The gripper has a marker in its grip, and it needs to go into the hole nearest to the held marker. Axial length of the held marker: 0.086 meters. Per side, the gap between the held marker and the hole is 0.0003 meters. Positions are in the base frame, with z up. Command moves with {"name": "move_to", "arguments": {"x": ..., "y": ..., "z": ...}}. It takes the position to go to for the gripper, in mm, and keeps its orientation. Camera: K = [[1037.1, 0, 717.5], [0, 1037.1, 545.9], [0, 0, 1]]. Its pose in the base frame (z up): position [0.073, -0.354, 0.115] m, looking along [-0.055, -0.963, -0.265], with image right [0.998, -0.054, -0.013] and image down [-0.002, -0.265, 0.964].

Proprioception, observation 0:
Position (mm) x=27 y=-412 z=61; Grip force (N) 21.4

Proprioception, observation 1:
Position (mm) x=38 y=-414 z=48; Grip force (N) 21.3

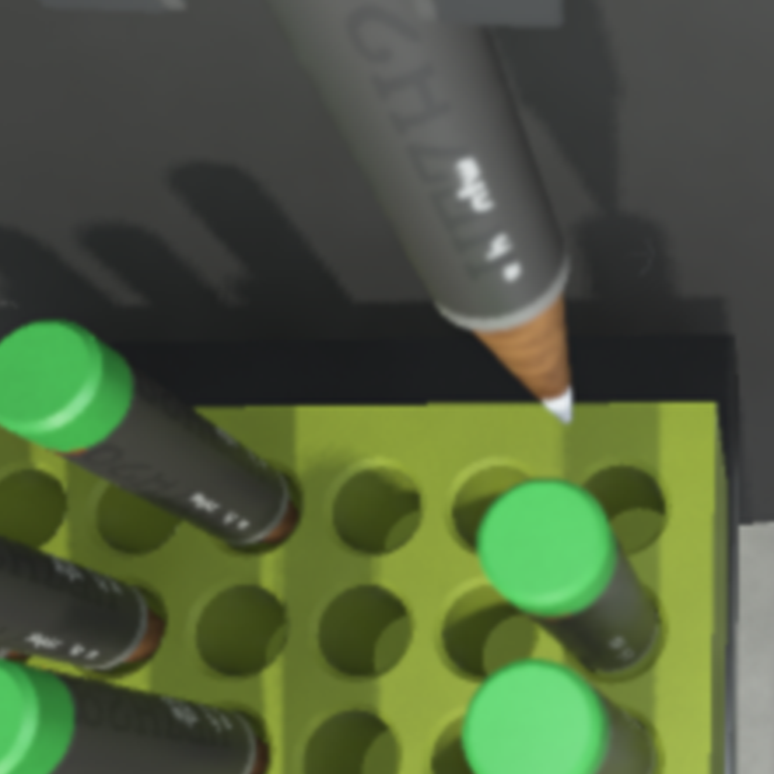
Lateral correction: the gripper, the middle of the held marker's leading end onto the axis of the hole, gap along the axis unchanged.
{"name": "move_to", "arguments": {"x": 39, "y": -414, "z": 48}}
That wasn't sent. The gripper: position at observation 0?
x=27 y=-412 z=61
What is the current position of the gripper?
x=38 y=-414 z=48
